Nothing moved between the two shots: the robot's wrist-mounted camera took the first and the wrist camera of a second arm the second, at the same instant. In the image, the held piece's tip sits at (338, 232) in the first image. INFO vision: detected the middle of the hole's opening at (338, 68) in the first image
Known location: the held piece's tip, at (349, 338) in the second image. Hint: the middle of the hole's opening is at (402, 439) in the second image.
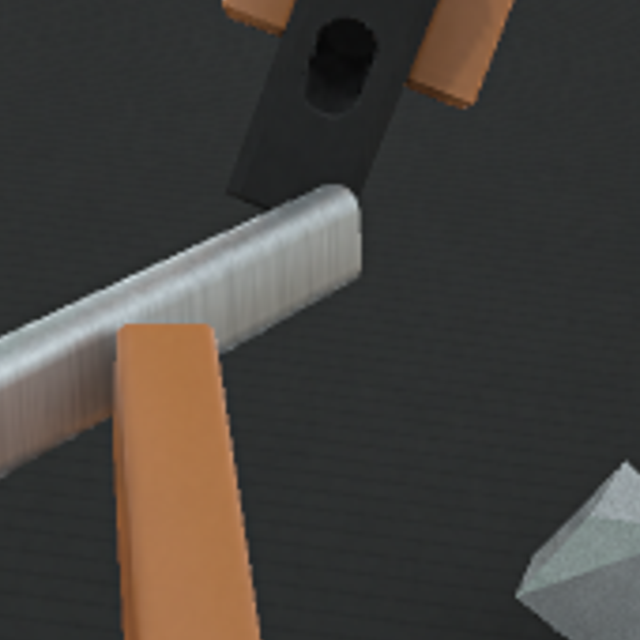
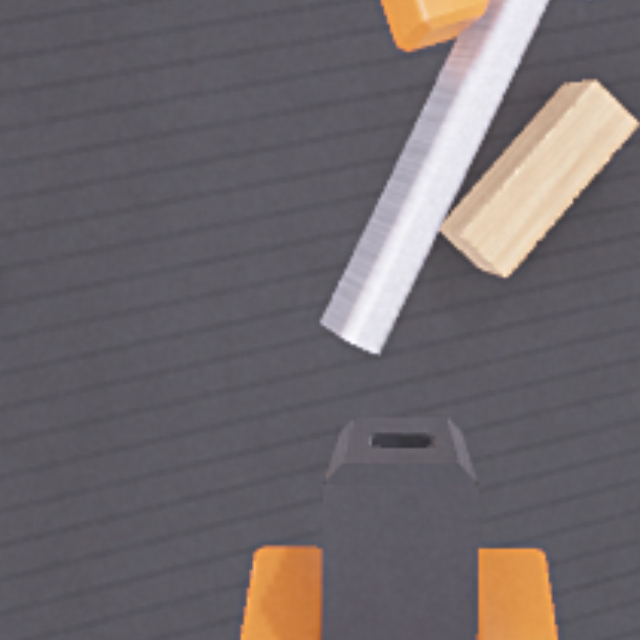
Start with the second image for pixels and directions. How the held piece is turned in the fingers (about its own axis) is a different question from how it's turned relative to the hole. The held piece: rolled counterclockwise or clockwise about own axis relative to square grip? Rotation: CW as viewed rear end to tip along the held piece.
counterclockwise
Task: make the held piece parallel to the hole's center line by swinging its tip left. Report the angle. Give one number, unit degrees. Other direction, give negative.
-25.1
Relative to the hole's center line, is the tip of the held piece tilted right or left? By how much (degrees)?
left, 25.1°
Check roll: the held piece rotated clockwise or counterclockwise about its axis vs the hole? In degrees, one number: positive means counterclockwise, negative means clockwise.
25.8
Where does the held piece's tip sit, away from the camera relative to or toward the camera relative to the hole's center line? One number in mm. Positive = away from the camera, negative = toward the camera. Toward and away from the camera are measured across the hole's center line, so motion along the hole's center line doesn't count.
15
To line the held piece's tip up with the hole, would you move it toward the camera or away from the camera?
toward
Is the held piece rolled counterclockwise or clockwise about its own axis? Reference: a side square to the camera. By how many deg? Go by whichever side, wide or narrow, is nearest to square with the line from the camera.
counterclockwise, 25.2°
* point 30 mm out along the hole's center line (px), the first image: (294, 179)
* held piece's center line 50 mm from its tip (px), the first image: (58, 377)
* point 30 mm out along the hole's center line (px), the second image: (405, 186)
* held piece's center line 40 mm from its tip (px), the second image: (482, 61)
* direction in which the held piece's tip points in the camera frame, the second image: [-0.43, 0.90, -0.04]
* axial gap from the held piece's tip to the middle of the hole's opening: 11 mm
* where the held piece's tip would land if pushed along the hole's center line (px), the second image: (348, 423)
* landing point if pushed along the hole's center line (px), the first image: (352, 190)
